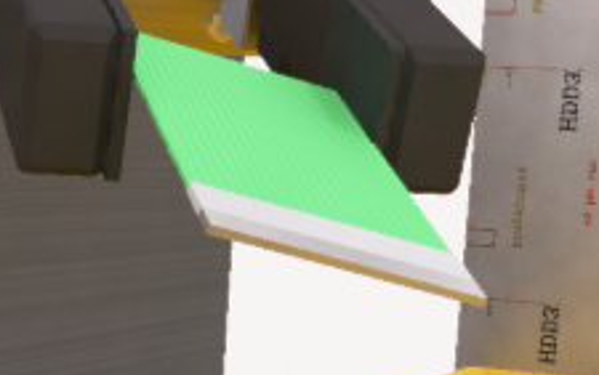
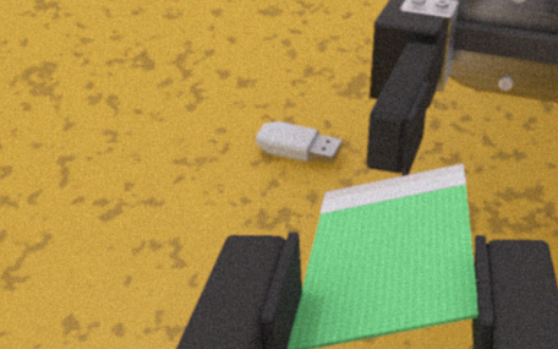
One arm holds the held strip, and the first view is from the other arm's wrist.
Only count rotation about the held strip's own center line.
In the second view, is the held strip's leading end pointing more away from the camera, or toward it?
Away

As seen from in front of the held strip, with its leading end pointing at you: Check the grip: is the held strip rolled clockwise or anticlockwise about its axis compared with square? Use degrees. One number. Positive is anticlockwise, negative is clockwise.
-13
